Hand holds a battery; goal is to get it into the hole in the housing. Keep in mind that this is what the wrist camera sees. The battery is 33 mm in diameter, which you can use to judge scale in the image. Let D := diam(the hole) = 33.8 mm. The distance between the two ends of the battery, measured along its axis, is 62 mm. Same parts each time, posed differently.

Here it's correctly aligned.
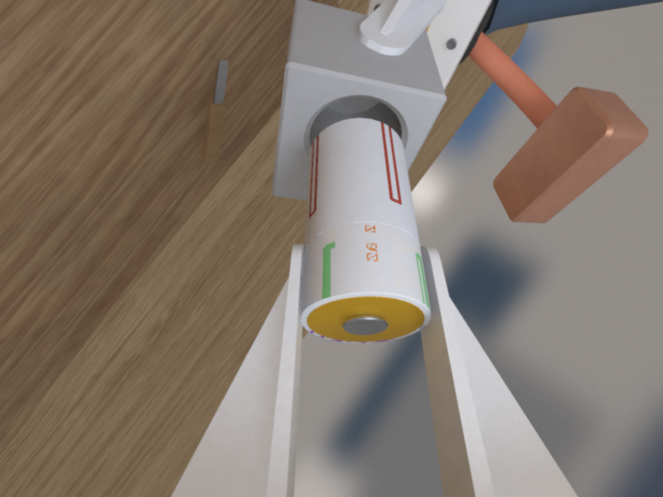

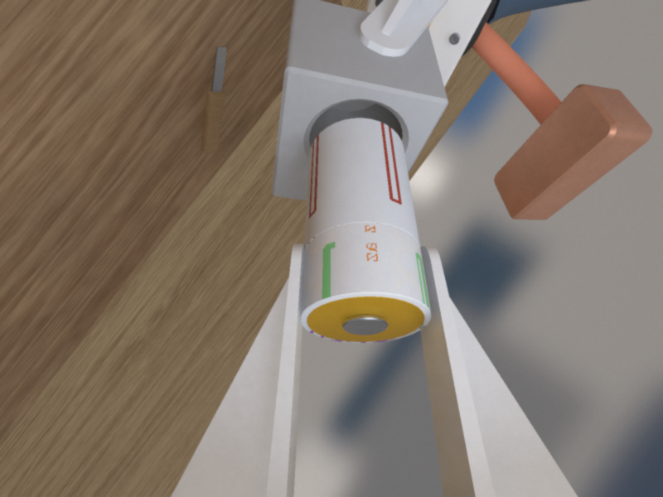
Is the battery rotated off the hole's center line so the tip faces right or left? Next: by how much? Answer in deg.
0°
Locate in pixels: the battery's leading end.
(356, 157)
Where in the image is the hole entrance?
(355, 145)
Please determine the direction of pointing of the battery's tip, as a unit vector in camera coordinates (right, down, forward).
[0.00, -0.83, 0.56]

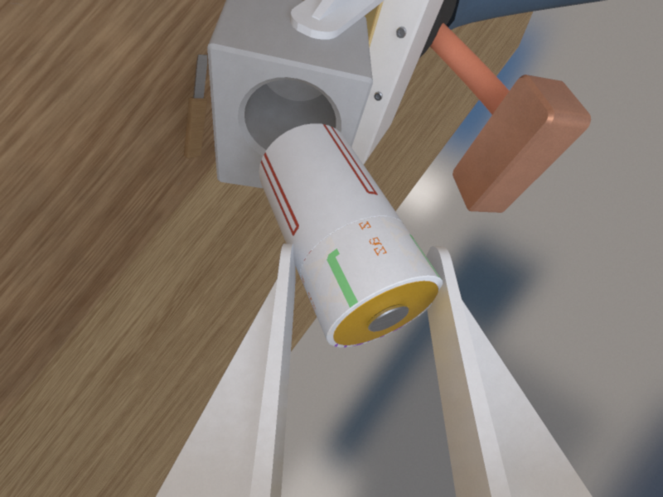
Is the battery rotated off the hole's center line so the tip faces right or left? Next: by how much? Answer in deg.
left, 22°
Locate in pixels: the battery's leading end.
(305, 165)
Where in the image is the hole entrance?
(290, 126)
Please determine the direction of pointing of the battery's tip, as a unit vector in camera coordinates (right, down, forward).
[-0.38, -0.76, 0.53]

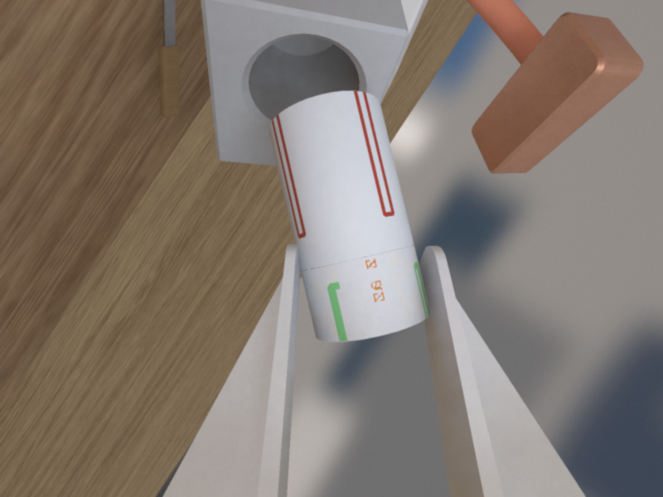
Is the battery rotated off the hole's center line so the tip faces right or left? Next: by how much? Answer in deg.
left, 10°
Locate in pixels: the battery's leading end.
(324, 119)
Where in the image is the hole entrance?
(305, 94)
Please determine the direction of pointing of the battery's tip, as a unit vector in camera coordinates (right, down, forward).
[-0.23, -0.97, 0.03]

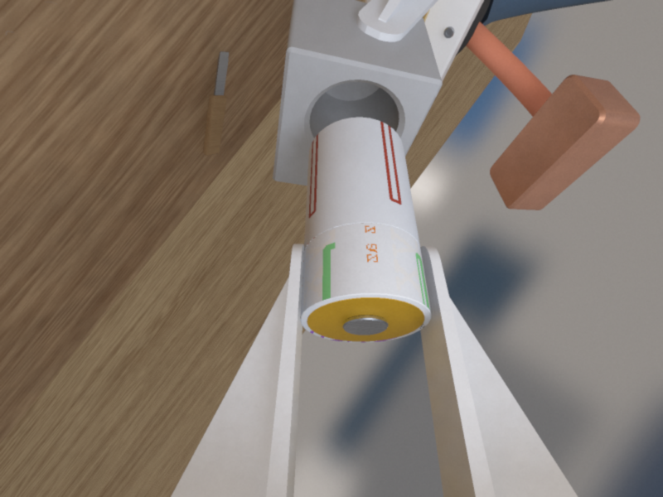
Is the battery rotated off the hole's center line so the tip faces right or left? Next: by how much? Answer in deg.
0°
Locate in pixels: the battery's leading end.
(355, 157)
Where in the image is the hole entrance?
(354, 127)
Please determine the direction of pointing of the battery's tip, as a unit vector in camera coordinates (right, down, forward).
[0.00, -0.84, 0.55]

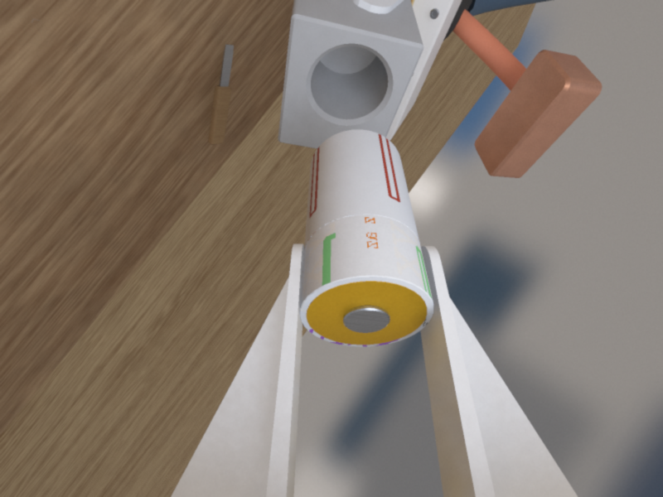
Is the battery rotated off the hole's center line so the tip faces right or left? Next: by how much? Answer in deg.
left, 1°
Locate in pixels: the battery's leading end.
(355, 170)
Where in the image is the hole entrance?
(349, 88)
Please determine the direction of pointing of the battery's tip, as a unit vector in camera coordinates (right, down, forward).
[0.00, -0.74, 0.67]

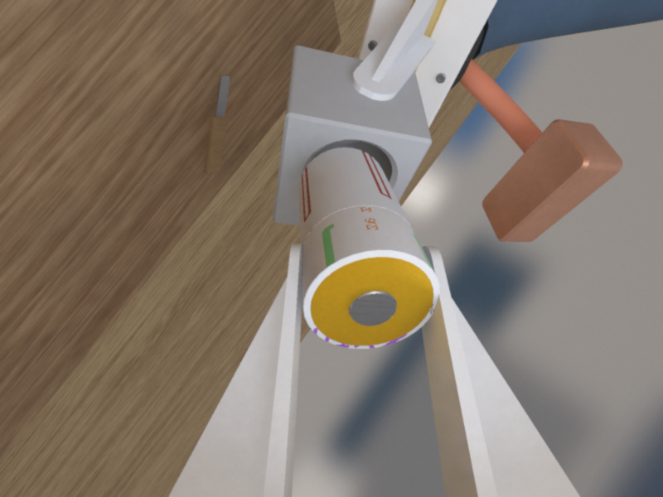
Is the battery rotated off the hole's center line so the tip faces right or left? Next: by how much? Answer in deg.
left, 7°
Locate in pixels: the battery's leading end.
(342, 189)
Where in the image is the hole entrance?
(349, 178)
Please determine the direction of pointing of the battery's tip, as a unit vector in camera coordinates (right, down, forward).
[-0.09, -0.59, 0.80]

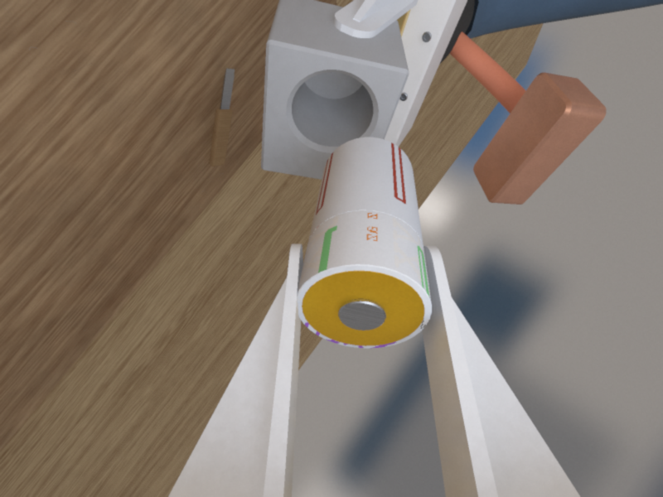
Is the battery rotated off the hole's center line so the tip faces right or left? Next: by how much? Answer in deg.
right, 4°
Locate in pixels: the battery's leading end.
(367, 178)
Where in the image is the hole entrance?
(332, 115)
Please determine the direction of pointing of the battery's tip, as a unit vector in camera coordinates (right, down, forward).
[0.10, -0.68, 0.73]
